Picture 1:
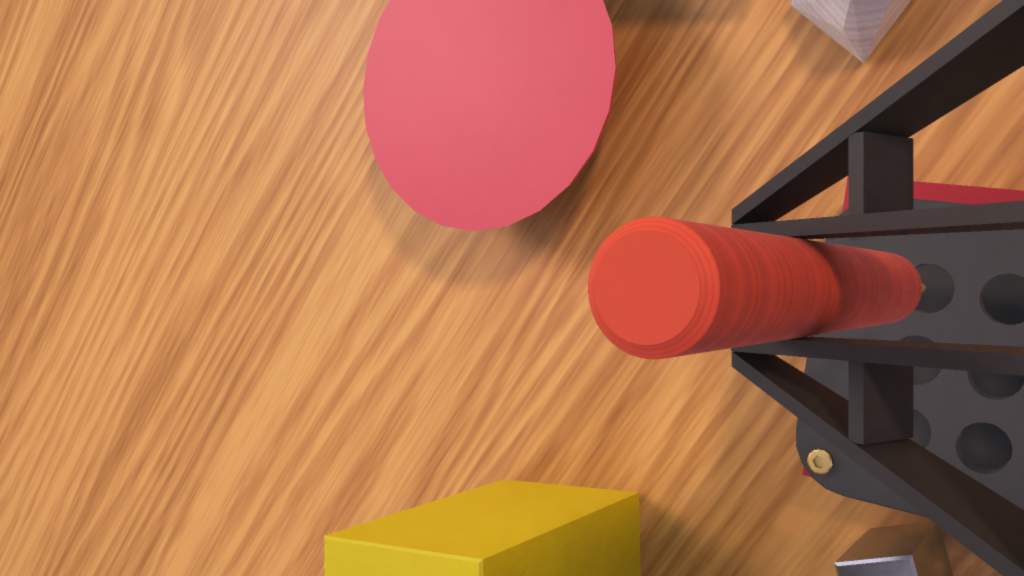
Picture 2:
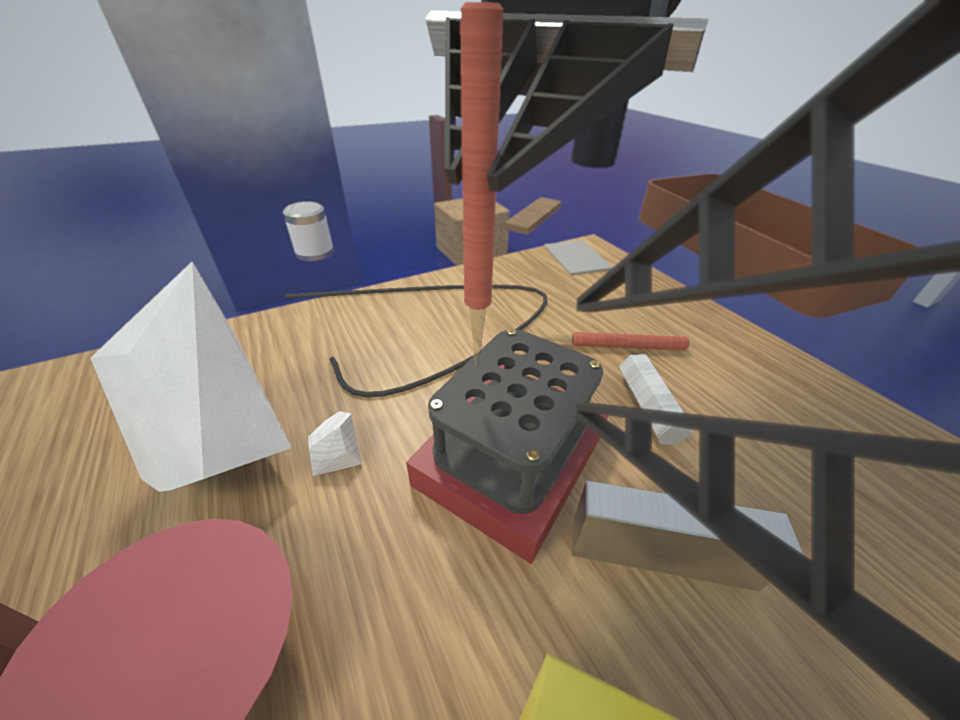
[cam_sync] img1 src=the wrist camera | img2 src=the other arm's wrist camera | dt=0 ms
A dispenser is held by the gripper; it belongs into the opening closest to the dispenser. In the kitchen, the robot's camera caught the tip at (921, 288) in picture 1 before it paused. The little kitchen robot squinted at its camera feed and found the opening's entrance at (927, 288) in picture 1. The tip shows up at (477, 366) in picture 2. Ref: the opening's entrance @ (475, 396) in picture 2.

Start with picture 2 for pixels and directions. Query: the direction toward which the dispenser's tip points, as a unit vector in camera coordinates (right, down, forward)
[-0.02, 0.76, 0.64]
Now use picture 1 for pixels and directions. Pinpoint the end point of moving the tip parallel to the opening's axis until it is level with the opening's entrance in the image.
(936, 288)
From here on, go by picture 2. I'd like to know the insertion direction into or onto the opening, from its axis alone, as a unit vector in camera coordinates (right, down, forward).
[-0.02, 0.76, 0.64]
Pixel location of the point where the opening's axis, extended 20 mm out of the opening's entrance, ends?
(475, 359)
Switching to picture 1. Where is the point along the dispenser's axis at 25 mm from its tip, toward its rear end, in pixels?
(890, 288)
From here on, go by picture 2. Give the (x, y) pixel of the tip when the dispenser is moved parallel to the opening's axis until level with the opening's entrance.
(476, 393)
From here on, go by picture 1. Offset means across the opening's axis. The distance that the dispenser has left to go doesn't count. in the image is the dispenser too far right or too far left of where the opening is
too far right
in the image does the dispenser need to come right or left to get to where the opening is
left
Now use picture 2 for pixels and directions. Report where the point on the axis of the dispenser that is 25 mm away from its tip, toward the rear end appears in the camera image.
(477, 313)
